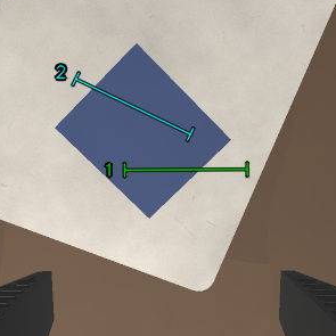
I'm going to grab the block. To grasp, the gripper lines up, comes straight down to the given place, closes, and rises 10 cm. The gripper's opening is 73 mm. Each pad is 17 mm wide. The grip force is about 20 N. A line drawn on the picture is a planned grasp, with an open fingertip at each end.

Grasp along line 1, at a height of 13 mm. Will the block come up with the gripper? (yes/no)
no
